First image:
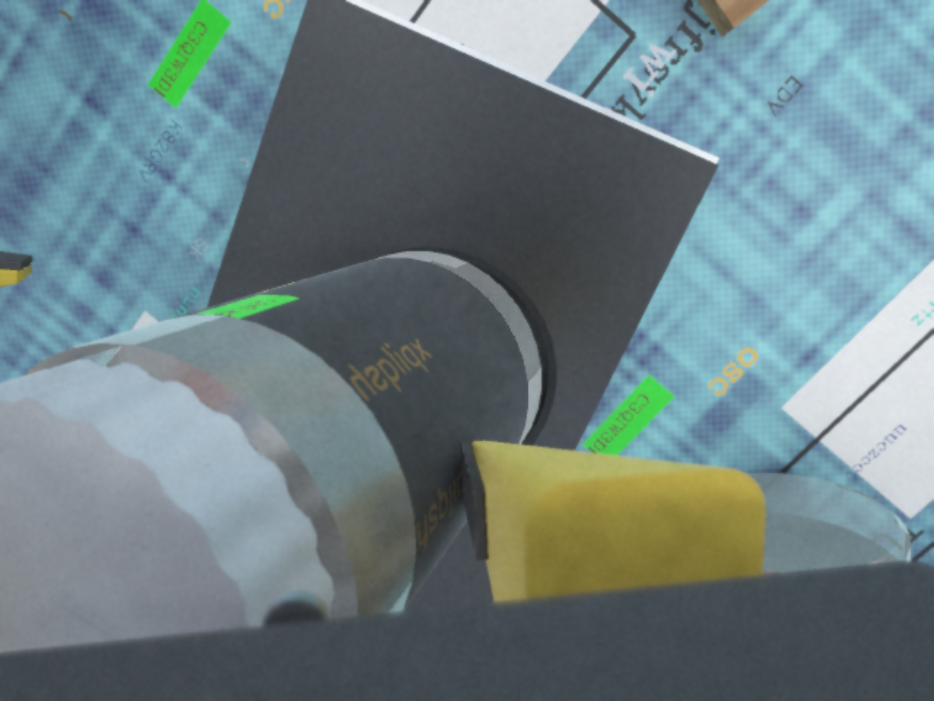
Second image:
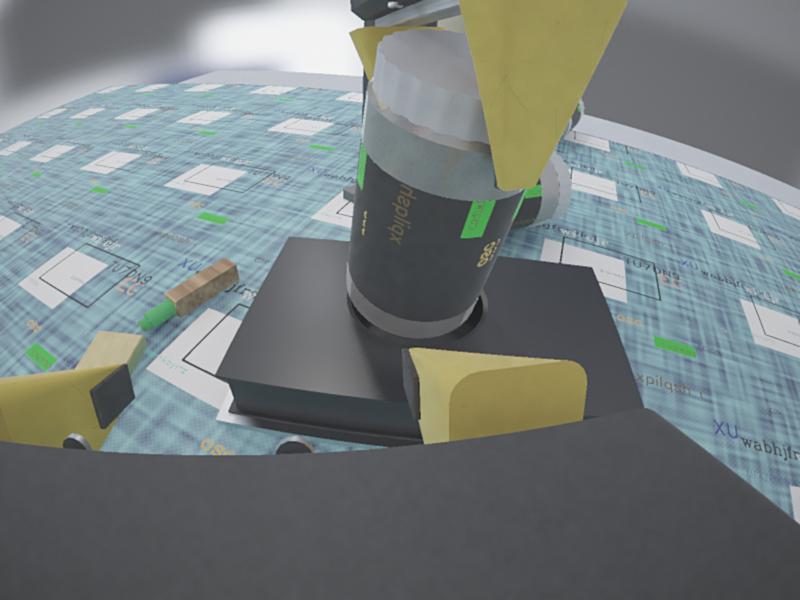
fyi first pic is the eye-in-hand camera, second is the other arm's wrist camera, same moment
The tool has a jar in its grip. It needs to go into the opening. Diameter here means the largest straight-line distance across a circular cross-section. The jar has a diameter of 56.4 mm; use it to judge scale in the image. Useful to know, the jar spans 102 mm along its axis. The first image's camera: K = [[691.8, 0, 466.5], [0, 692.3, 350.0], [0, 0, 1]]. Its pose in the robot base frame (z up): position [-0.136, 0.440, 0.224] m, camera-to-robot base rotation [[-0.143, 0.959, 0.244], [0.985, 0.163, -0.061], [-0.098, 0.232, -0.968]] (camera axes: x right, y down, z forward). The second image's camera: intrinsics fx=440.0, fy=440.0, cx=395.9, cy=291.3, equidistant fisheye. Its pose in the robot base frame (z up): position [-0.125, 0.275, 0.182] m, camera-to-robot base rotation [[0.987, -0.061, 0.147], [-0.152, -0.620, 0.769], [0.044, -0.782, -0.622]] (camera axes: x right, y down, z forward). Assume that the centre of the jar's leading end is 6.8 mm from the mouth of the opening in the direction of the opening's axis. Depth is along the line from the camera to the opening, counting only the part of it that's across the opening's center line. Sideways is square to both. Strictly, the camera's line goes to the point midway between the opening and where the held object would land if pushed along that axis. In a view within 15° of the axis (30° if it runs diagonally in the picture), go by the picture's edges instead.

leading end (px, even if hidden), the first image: (428, 368)
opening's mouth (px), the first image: (429, 374)
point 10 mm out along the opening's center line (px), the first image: (423, 385)
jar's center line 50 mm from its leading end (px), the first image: (316, 448)
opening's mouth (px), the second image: (418, 297)
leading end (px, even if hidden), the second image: (411, 285)
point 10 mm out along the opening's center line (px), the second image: (419, 279)
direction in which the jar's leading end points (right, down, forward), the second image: [-0.15, 0.62, 0.77]
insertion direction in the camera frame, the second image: [-0.04, 0.78, 0.62]
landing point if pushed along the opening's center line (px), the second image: (410, 297)
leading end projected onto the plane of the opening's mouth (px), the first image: (432, 361)
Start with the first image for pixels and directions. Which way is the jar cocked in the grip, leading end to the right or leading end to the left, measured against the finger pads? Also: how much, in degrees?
right, 25°
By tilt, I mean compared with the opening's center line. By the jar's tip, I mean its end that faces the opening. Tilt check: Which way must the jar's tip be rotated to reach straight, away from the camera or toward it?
The tip must be rotated 9° away from the camera.
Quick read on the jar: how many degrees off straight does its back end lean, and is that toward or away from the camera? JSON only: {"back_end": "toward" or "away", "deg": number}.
{"back_end": "away", "deg": 9}
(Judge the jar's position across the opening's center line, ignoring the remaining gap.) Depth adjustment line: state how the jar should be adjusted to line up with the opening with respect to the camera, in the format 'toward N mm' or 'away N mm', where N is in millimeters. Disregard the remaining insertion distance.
away 3.2 mm
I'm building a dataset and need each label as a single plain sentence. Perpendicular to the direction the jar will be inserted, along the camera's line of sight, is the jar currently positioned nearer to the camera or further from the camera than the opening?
It is positioned nearer to the camera.
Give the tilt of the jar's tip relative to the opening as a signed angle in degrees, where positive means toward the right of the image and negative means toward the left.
+11°
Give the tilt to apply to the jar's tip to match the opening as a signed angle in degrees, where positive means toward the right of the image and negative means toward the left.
-11°
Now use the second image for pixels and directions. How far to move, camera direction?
0.6 mm away from the camera.
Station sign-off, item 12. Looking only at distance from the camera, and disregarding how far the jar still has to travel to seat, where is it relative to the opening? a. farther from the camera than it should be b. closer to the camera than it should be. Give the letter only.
b
